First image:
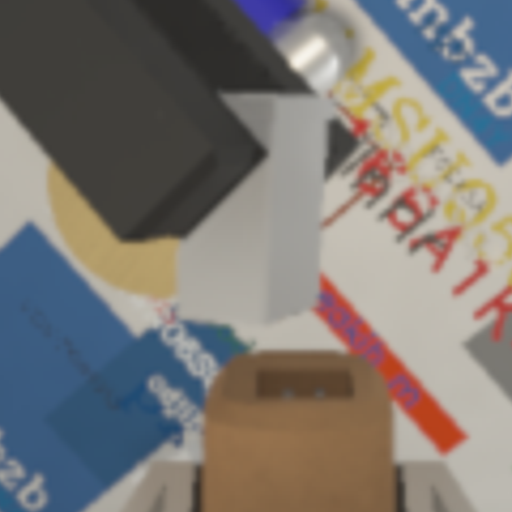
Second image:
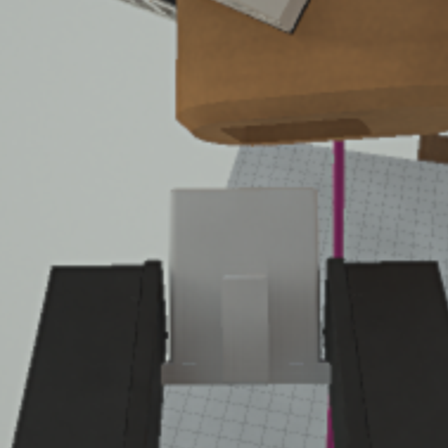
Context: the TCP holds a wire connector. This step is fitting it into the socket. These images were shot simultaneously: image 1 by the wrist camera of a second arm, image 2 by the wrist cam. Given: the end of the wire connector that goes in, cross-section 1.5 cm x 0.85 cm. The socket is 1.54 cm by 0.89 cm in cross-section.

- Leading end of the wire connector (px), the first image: (249, 313)
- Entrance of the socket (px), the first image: (304, 382)
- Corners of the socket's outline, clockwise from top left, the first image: (257, 368), (349, 368), (355, 398), (253, 398)
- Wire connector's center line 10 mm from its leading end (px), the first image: (254, 201)
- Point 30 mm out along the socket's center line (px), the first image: (304, 56)
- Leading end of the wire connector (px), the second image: (243, 192)
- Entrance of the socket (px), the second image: (297, 131)
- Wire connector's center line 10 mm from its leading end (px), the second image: (244, 288)
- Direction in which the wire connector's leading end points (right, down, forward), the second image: [-0.01, -0.99, 0.16]
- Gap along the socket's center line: 7 mm
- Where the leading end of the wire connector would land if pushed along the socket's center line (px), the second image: (243, 125)
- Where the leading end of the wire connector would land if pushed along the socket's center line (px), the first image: (249, 392)
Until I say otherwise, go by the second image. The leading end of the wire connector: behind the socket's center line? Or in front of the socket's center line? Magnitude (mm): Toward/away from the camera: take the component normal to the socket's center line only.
3 mm in front
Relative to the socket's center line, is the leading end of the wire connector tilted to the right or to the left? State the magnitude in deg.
0°
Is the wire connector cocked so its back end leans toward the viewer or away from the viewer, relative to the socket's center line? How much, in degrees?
3° away
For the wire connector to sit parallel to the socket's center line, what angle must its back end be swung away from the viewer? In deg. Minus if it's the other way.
-3
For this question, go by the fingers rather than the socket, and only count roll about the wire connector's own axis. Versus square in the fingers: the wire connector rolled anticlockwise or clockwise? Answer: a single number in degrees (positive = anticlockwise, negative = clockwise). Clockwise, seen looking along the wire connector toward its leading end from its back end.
0
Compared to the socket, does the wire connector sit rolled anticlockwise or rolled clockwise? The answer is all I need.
Clockwise
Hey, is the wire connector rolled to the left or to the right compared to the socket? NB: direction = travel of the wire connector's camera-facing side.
Right
